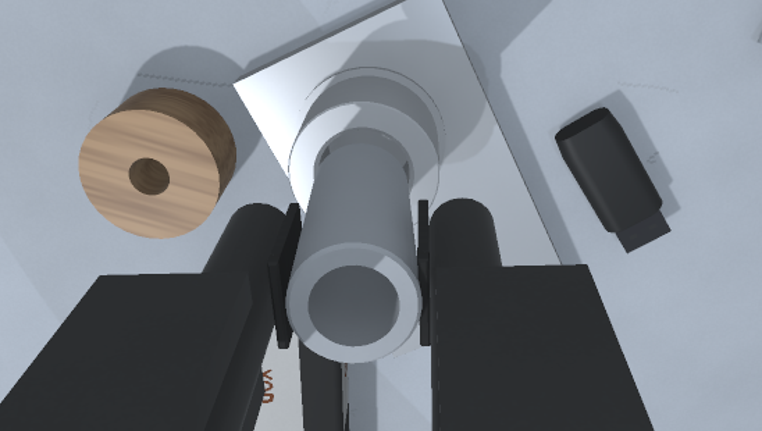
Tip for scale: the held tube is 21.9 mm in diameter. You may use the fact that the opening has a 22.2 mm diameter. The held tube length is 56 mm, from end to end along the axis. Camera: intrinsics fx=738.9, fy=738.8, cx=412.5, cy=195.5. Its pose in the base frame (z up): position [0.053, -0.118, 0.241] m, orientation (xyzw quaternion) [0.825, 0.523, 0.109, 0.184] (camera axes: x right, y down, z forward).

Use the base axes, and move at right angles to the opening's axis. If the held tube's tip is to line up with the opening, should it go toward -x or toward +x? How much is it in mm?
0 mm

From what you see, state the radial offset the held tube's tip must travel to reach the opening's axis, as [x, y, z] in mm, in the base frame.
[0.1, 0.0, 0.0]

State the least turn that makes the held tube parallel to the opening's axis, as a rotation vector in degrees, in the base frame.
[5, 3, 0]

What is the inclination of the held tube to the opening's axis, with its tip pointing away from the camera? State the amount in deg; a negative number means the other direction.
5.1

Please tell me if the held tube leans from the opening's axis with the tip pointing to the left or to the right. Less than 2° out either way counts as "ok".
left

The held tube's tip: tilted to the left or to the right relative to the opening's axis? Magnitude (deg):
2.4° left

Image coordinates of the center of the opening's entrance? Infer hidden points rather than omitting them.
(363, 175)

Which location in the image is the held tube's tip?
(360, 188)

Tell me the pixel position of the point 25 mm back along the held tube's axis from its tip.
(358, 230)

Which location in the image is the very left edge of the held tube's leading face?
(314, 180)

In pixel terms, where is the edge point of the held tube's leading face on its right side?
(407, 196)

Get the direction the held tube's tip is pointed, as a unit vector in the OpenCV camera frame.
[-0.05, -0.34, 0.94]

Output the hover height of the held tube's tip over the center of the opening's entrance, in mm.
8

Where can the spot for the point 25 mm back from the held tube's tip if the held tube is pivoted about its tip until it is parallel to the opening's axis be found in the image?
(351, 239)

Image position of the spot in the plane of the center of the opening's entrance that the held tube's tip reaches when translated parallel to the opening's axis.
(363, 174)

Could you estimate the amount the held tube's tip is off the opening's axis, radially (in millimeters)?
0
